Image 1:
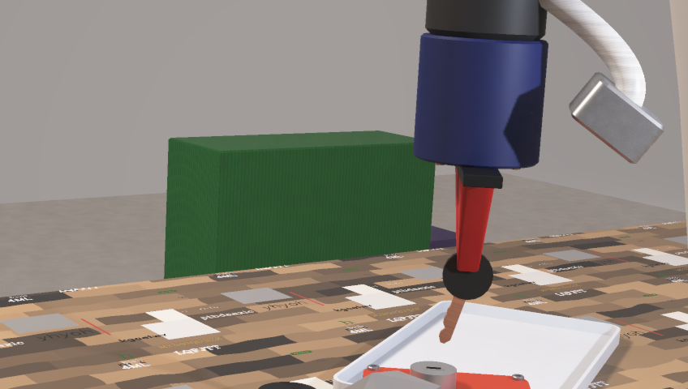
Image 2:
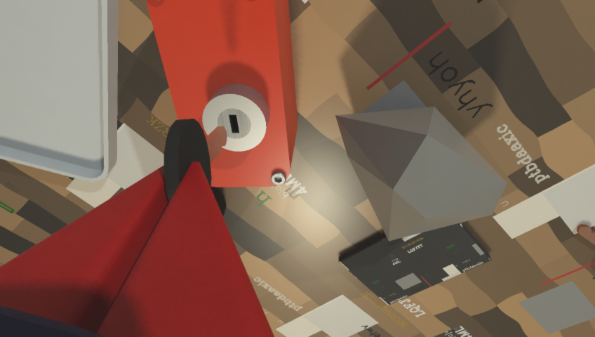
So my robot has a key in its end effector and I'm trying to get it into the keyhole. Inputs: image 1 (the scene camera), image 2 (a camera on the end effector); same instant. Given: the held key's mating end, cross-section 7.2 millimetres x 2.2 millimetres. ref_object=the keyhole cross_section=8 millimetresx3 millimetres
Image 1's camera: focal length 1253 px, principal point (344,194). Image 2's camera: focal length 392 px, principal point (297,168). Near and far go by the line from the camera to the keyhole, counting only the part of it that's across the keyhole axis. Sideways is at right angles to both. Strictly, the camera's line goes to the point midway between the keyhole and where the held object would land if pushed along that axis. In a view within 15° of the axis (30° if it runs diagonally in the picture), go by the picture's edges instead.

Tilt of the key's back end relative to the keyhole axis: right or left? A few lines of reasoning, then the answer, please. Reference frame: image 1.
Tip at (442,342)
30 mm back along its center line: (461,291)
If it were straight, that would be at (445,287)
The difference has a component of 15.6 px right
At about 1.89 px/mm, that's 15.6 / 1.89 = 8.3 mm
Its back end leans asin(8.3 / 30) = 16° that way, so its tip points left
Answer: Right
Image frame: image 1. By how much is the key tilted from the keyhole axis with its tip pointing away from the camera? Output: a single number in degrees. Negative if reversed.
3
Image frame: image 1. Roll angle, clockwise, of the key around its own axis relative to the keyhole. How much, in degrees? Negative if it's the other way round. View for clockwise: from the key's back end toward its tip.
-1
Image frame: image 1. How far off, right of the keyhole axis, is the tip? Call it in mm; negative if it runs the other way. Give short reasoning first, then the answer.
Tip at (442,342), keyhole at (433,368)
Gap along the axis ≈ 14.6 mm
Pushed straight in, it lands at (440,368)
Its miss has a component of 6.6 px right
Scale that way ≈ 1.87 px/mm
Offset = 6.6 / 1.87 = 3.5 mm
Answer: 3.5
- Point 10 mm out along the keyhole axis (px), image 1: (434,350)
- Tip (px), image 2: (223,134)
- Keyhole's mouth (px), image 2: (234,123)
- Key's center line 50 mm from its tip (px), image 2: (177,184)
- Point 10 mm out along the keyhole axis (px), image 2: (228,136)
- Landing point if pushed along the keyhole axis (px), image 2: (232,115)
